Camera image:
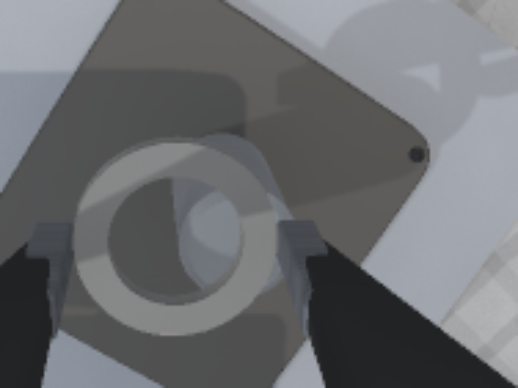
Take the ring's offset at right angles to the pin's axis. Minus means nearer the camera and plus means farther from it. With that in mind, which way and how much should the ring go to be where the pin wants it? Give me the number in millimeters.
+9 mm

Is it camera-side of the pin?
Yes.

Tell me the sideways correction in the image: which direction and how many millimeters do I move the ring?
Right, 12 mm

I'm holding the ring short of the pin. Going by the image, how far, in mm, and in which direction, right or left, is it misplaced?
12 mm, left

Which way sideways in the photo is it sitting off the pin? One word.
left
